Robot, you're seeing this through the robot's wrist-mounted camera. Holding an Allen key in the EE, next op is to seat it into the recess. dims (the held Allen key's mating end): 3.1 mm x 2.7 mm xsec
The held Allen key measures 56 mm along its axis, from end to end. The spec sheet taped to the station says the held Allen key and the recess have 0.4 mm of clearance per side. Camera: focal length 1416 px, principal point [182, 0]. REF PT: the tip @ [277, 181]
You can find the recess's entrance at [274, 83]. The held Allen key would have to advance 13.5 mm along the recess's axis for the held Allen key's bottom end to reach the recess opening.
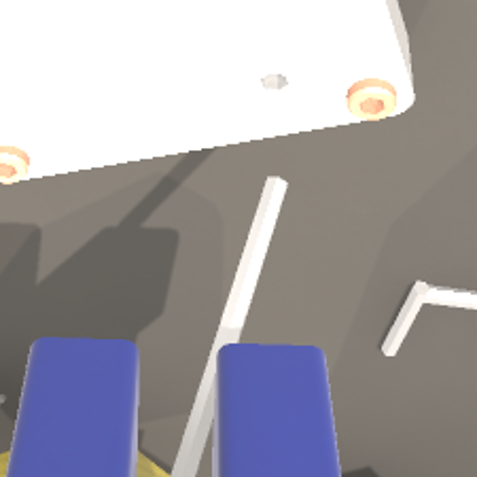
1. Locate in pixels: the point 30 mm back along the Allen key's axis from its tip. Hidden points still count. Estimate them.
[208, 398]
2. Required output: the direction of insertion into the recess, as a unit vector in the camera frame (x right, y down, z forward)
[0.04, -0.71, 0.70]
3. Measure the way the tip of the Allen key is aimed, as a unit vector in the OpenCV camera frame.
[0.31, -0.79, 0.53]
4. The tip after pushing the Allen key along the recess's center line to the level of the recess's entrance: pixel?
[276, 102]
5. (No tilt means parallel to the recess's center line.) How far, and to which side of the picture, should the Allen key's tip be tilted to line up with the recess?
17° to the left
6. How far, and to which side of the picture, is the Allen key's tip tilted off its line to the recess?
17° to the right
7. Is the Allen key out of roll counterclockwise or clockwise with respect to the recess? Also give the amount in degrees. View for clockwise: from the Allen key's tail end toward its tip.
Hard to tell from this view: probably between 41° clockwise and 8° clockwise. A closer look or another angle would help.
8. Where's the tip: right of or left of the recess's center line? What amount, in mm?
right, 0.3 mm
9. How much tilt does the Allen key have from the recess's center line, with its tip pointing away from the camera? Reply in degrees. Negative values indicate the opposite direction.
-10
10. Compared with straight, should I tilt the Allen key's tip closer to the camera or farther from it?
Farther from the camera.
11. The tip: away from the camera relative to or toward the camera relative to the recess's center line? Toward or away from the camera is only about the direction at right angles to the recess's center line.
away
